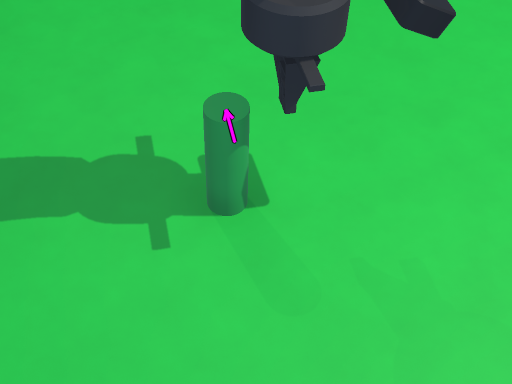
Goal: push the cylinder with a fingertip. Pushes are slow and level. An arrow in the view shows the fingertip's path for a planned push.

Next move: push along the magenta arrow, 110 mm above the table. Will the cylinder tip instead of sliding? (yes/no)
yes
